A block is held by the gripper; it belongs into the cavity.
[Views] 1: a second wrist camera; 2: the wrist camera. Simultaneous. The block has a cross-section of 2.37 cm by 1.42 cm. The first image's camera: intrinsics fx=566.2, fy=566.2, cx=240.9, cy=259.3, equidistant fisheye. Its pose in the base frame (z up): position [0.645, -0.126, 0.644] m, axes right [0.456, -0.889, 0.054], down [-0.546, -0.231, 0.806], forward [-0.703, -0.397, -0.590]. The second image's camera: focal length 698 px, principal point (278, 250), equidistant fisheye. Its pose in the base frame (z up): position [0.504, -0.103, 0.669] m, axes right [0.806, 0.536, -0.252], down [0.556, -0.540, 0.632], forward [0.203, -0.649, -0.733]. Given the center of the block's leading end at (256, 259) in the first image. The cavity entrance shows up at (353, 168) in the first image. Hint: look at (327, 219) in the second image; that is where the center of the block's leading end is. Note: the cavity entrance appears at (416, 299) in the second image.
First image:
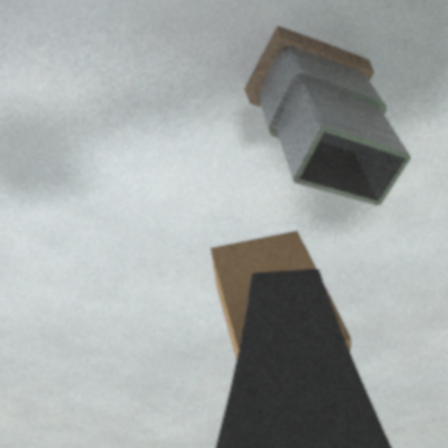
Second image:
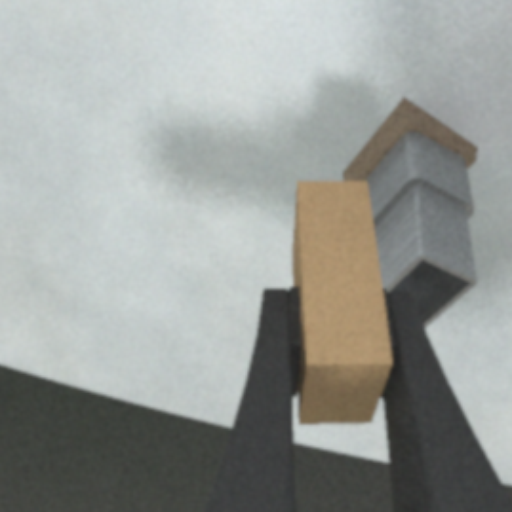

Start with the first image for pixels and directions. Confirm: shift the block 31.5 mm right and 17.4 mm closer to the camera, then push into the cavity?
Not yet. Swing the block's tail end 6° left and 5° farther from the camera, pivoting on its tip. Turn it 26° clockwise, as seen from its tail end. Then make that move, and slide it straight in.
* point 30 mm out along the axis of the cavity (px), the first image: (390, 248)
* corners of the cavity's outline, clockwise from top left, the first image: (324, 131), (406, 158), (378, 201), (298, 179)
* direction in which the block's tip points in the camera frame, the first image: [-0.20, -0.59, 0.78]
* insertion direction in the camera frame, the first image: [-0.12, -0.69, 0.71]
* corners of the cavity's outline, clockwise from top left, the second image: (364, 314), (422, 259), (471, 282), (411, 334)
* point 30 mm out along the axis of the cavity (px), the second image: (421, 403)
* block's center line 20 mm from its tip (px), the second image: (334, 296)
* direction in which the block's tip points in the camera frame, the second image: [-0.02, -0.78, 0.63]
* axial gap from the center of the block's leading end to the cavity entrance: 2.9 mm
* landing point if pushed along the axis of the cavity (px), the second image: (328, 210)
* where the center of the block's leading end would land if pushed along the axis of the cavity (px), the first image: (254, 252)
